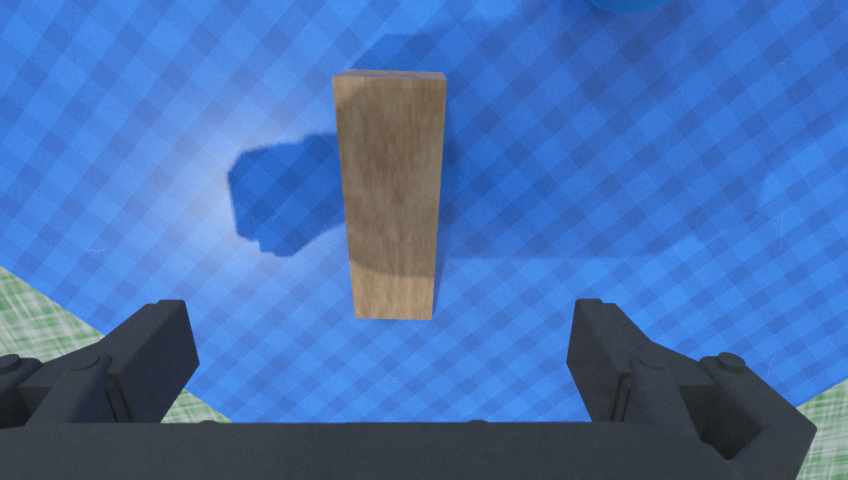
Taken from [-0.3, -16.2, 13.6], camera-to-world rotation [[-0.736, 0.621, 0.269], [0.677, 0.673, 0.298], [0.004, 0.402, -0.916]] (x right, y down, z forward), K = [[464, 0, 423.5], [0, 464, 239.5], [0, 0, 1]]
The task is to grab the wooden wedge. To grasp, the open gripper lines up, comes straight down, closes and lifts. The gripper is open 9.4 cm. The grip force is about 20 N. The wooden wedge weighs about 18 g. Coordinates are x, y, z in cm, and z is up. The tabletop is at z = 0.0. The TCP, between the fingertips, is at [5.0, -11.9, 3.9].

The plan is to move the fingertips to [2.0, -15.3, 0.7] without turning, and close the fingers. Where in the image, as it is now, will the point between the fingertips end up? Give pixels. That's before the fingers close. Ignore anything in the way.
[382, 126]

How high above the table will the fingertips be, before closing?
0.7 cm

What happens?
It's held firmly, and lifts cleanly.

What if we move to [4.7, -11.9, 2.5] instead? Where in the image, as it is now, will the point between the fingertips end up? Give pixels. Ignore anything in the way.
[392, 296]

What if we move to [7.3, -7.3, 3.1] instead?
[435, 450]

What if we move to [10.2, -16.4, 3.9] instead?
[108, 338]

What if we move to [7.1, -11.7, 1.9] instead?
[342, 338]

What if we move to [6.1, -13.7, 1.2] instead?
[319, 264]

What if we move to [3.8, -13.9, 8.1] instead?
[322, 366]
